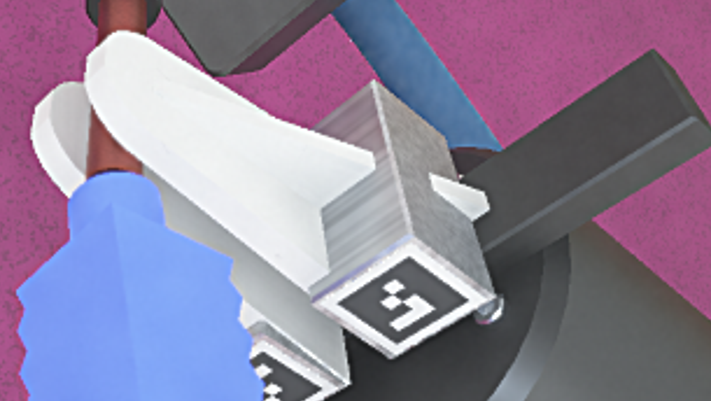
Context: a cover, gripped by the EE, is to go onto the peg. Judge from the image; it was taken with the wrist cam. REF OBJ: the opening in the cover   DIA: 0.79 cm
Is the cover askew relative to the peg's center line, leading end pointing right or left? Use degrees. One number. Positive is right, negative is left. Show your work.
Leading end at [114, 203]
20 mm back along its center line: [134, 340]
If it were straight, that would be at [107, 333]
The difference has a component of 27.1 px right
At about 9.4 px/mm, that's 27.1 / 9.4 = 2.9 mm
Its tail end leans asin(2.9 / 20) = 8° that way, so its leading end points left
So: -8
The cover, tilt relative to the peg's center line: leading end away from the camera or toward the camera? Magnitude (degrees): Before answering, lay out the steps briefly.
Leading end at [114, 203]
20 mm back along its center line: [134, 340]
If it were straight, that would be at [107, 333]
The difference has a component of 7.4 px away from the camera
At about 6.06 px/mm, that's 7.4 / 6.06 = 1.2 mm
Its tail end leans asin(1.2 / 20) = 3° that way, so its leading end points toward the camera
So: toward, 3°
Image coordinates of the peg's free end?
[113, 190]
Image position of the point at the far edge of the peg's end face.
[112, 211]
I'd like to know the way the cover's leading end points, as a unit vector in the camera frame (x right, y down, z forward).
[-0.11, -0.69, 0.71]
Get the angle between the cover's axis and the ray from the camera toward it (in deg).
47°
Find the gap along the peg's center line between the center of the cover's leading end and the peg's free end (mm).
2.5 mm
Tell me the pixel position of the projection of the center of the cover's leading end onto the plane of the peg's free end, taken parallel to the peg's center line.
[114, 189]
